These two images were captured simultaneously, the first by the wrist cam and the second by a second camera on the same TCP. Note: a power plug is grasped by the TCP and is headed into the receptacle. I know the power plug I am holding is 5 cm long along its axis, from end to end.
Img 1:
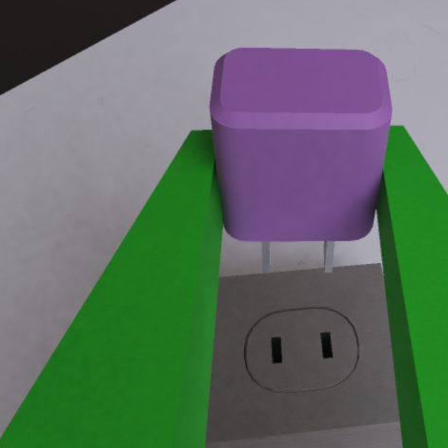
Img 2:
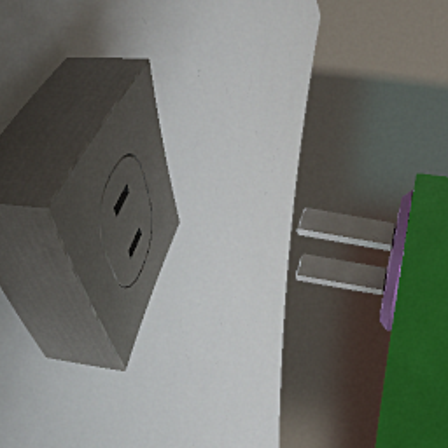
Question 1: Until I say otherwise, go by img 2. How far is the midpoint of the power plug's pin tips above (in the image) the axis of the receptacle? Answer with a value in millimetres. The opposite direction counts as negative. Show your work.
Tip at (299, 244), receptacle at (128, 222)
Gap along the axis ≈ 38.1 mm
Pushed straight in, it lands at (126, 226)
Its miss has a component of 4.8 px toward the bottom of the picture
Scale that way ≈ 4.8 px/mm
Offset = 4.8 / 4.8 = 1.0 mm
So: -1.0
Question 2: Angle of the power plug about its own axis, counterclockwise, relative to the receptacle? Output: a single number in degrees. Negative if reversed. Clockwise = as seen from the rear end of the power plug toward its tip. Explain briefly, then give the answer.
Across its tip, its midline runs from (298, 268) to (300, 217)
Matched to the receptacle, that would run from (299, 267) to (299, 219)
So it's rolled about 4° clockwise
So: -4
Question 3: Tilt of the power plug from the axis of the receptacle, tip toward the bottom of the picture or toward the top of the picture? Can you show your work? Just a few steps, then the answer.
Tip at (299, 244)
20 mm back along its center line: (397, 261)
If it were straight, that would be at (398, 254)
The difference has a component of 7.3 px toward the bottom of the picture
At about 5.0 px/mm, that's 7.3 / 5.0 = 1.5 mm
Its rear end leans asin(1.5 / 20) = 4° that way, so its tip points toward the top of the picture
So: up
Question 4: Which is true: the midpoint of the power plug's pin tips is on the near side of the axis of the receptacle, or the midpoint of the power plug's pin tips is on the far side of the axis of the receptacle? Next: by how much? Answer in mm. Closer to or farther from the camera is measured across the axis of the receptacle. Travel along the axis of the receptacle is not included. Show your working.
Img 2: tip at (299, 244), receptacle at (128, 222)
Img 1: tip at (297, 261), receptacle at (301, 347)
Let g be the gap along the axis, d the offset away from img 2's camera, and s the offset downward in img 2
s ≈ 1.0 mm
In img 2 it looks 34.2 mm out along the axis: 0.91 g + 0.42 d = 34.2
In img 1 it looks 0.0 mm across the axis (right is positive): 0.72 d + 0.7 s = 0.0
Solving: g = 38.0 mm, d = -1.0 mm
So: 1.0 mm to the near side
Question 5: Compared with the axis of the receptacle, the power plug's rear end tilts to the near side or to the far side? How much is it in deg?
1 degree to the near side
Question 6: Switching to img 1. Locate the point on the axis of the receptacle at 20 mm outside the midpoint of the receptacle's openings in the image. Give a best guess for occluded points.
(299, 303)
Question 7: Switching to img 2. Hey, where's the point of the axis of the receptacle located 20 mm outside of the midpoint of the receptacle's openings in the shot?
(215, 230)
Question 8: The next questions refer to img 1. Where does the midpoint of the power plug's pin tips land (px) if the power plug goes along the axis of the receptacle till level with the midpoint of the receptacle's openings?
(302, 352)
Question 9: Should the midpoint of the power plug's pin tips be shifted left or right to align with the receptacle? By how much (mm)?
0.0 mm
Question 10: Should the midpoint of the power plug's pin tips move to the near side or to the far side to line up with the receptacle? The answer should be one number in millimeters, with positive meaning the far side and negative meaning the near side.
1.4
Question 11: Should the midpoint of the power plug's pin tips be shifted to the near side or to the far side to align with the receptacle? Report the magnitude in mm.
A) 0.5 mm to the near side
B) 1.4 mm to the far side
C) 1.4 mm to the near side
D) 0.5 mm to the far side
B
